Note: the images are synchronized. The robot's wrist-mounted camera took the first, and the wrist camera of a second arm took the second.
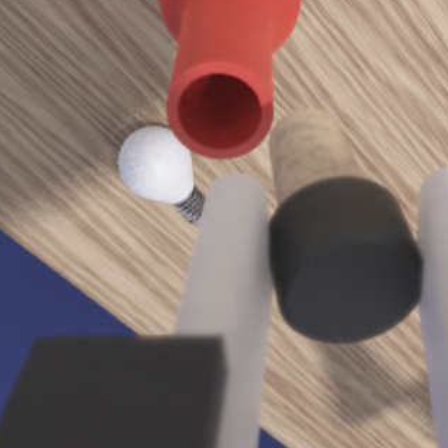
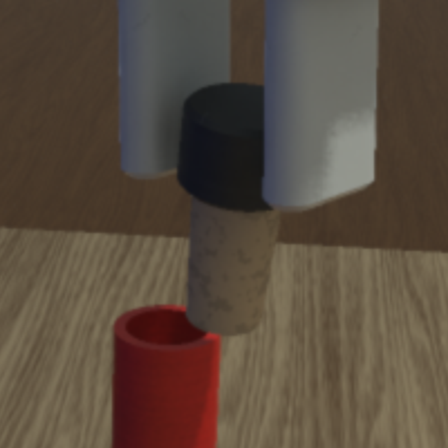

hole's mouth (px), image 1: (219, 112)
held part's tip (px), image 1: (305, 141)
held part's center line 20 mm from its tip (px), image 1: (328, 213)
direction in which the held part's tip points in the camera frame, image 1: [-0.13, -0.66, 0.74]
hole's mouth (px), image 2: (167, 326)
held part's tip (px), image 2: (223, 315)
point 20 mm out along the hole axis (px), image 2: (170, 218)
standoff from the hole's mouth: 7.5 mm
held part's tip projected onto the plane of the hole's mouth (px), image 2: (221, 356)
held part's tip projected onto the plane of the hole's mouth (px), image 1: (303, 120)

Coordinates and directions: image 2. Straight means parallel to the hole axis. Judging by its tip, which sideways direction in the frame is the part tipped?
Left

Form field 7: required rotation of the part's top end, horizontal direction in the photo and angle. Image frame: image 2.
Left, 4°

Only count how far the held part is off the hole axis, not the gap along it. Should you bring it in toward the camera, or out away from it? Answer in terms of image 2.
Out away from it

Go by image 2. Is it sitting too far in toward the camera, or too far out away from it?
Too far in toward the camera

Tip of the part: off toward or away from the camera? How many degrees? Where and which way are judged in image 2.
Away, 7°

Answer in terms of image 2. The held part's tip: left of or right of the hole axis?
right

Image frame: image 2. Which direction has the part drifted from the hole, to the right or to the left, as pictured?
It has drifted to the right.
